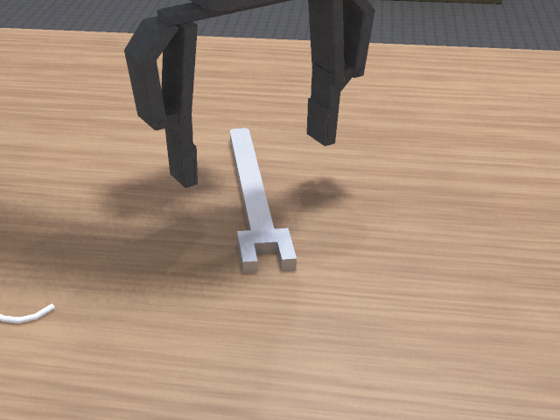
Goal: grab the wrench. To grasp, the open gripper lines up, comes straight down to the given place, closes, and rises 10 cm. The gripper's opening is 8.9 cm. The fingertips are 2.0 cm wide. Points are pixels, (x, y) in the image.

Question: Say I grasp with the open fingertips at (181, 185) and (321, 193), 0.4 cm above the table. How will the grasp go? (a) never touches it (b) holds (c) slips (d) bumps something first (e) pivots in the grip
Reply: b
